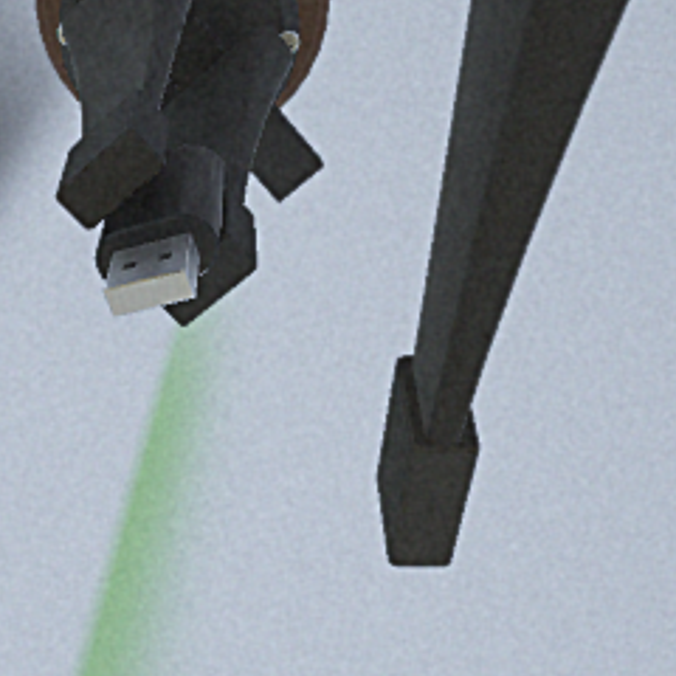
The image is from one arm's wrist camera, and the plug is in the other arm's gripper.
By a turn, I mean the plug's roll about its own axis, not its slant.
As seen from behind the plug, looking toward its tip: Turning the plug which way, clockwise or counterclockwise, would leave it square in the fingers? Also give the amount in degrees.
Clockwise, 25°

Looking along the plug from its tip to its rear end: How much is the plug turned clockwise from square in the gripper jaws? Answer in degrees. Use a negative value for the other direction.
+25
